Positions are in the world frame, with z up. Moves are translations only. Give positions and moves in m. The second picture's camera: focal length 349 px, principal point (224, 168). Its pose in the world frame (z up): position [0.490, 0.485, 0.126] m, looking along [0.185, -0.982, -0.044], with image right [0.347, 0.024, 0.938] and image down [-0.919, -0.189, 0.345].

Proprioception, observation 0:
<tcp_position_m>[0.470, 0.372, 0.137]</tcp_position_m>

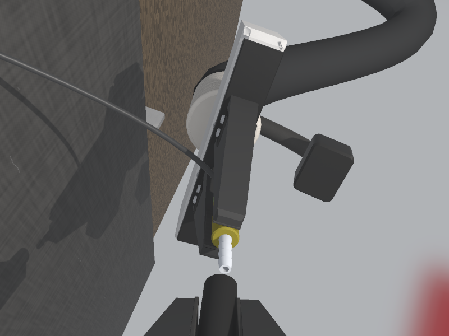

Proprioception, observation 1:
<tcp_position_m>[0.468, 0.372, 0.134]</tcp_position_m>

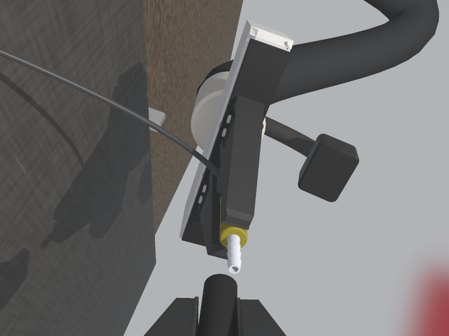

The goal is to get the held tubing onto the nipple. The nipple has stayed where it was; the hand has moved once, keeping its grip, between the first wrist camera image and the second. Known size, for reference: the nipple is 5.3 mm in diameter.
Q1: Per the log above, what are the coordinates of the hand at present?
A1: [0.468, 0.372, 0.134]
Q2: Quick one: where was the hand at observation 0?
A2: [0.470, 0.372, 0.137]
